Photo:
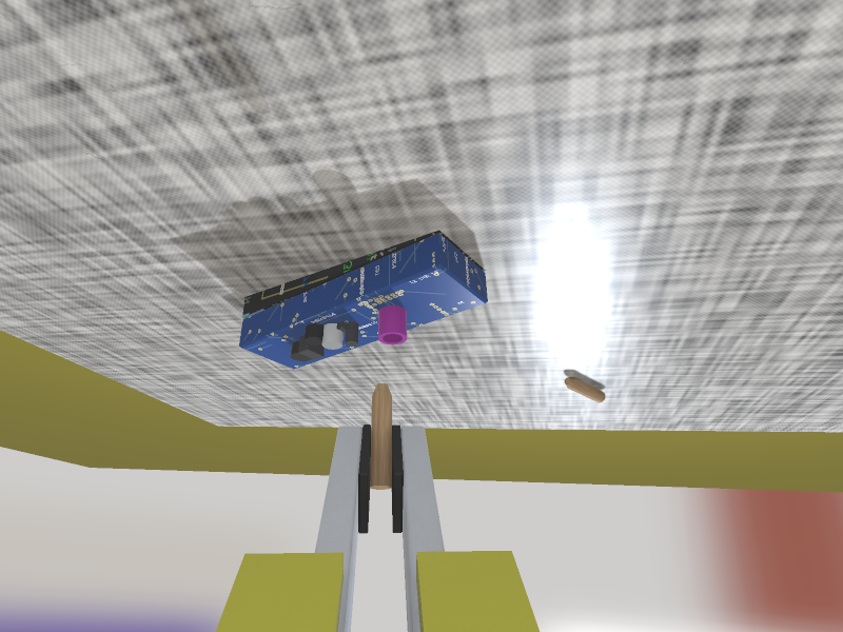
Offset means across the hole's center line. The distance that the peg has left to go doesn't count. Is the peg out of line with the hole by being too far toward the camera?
No
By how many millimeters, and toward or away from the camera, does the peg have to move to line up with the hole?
5 mm toward the camera.
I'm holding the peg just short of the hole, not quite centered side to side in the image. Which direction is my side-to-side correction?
Rightward.
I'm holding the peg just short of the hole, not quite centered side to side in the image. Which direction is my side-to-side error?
Leftward.
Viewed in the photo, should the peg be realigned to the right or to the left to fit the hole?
Right
